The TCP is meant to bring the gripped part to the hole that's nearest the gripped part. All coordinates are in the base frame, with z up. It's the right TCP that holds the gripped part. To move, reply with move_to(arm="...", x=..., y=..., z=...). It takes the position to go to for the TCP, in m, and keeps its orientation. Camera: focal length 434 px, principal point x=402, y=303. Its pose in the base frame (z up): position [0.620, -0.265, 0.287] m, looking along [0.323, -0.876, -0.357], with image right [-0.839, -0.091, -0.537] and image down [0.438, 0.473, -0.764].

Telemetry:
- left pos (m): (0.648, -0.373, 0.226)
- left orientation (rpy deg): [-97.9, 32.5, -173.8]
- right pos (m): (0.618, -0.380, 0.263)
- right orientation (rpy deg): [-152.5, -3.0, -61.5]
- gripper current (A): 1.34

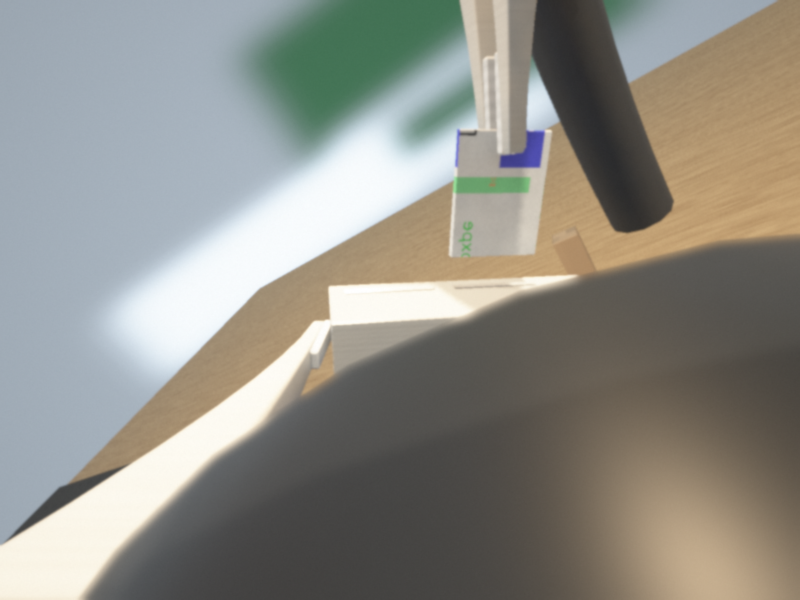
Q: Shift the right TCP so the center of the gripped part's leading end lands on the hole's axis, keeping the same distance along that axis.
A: move_to(arm="right", x=0.616, y=-0.380, z=0.262)

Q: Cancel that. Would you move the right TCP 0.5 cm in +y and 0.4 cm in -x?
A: move_to(arm="right", x=0.614, y=-0.375, z=0.263)
